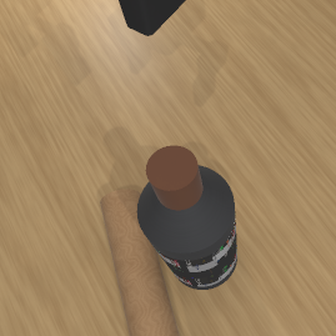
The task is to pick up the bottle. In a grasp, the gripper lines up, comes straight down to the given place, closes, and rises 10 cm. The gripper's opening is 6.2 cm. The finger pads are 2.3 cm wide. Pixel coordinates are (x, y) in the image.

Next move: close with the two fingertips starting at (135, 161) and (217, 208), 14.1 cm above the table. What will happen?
It's held firmly, and lifts cleanly.
